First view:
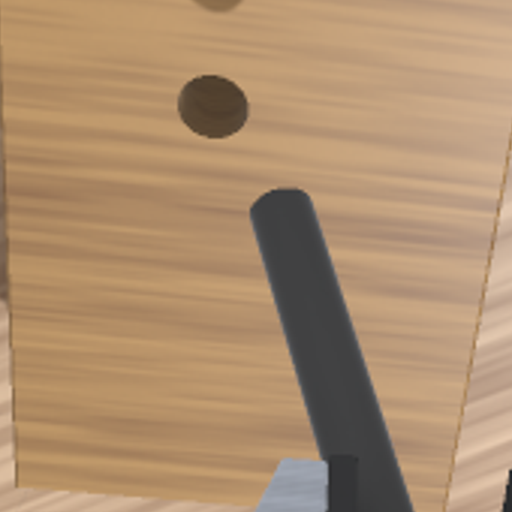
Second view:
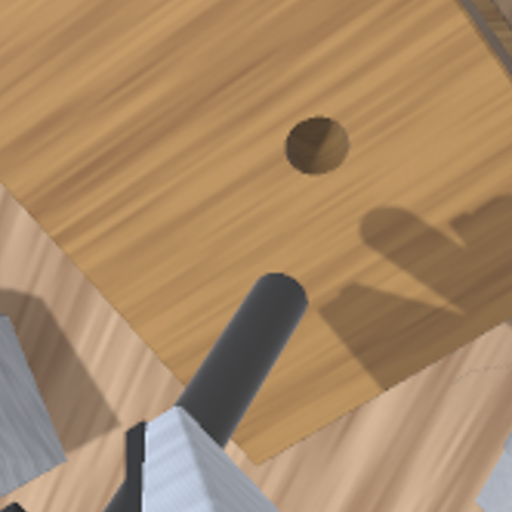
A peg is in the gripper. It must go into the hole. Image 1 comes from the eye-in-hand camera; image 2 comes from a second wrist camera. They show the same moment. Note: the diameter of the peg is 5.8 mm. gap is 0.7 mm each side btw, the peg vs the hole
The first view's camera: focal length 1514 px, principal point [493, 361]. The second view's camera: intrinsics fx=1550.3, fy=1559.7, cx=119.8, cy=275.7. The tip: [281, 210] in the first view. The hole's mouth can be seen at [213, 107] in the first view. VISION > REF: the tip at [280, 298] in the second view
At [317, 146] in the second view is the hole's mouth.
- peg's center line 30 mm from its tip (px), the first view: [365, 481]
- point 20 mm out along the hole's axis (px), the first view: [190, 209]
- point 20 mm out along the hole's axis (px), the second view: [337, 236]
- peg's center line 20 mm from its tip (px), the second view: [212, 405]
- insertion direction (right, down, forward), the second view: [0.01, -0.52, 0.86]
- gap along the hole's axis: 21 mm
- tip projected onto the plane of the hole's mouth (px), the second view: [265, 196]
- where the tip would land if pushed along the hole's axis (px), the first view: [295, 101]

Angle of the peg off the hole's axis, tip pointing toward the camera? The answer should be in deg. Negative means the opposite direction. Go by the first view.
+13

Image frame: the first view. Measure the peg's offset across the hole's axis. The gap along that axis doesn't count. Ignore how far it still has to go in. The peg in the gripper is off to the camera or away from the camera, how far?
To the camera, 2 mm.

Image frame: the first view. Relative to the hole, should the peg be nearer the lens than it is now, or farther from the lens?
Farther
